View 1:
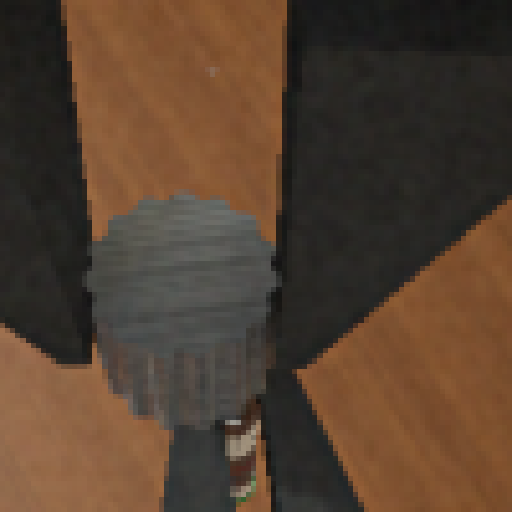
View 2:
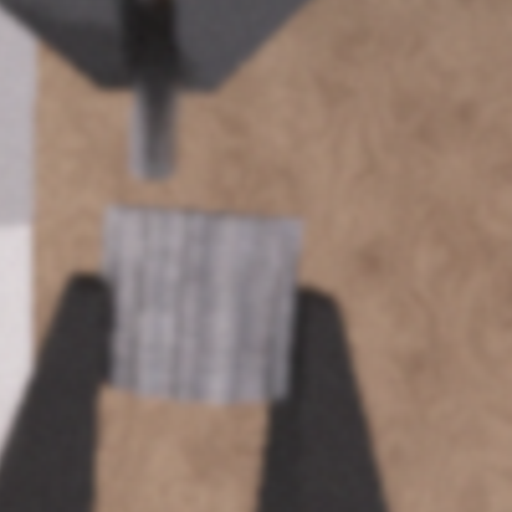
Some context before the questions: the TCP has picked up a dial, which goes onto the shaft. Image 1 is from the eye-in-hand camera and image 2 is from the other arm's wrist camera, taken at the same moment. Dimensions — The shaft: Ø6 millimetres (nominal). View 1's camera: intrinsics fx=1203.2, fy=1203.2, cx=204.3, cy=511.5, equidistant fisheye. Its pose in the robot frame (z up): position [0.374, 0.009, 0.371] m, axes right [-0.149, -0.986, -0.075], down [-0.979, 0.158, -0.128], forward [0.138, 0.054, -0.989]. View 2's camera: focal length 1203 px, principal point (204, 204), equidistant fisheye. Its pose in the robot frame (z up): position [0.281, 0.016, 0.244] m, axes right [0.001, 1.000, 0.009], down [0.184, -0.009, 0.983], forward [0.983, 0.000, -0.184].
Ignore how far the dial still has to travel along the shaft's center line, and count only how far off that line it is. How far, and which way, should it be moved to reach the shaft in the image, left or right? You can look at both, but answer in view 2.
6 mm left
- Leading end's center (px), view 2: (204, 212)
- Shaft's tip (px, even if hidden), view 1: (228, 311)
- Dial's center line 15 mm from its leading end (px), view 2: (194, 340)
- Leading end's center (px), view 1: (187, 351)
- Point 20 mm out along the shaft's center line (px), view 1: (227, 262)
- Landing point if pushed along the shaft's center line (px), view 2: (205, 172)
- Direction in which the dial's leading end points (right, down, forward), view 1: [0.02, 0.34, 0.94]

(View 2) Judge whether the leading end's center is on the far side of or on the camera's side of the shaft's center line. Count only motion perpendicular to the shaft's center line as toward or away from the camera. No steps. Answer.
Camera's side

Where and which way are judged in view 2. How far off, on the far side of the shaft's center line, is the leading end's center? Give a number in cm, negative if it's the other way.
-0.6
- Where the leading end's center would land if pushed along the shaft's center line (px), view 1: (189, 360)
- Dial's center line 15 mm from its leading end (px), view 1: (183, 293)
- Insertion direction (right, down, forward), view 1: [0.03, 0.13, 0.99]
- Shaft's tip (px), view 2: (153, 181)

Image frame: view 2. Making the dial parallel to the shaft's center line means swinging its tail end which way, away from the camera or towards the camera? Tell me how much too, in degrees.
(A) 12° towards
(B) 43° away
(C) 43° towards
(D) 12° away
A

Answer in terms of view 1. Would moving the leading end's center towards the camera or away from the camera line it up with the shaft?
Away

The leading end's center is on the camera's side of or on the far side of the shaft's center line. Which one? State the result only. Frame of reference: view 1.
Camera's side

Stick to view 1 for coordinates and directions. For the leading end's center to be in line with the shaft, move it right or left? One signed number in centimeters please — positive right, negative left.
0.6

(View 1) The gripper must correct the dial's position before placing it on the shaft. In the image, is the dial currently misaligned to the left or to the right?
To the left
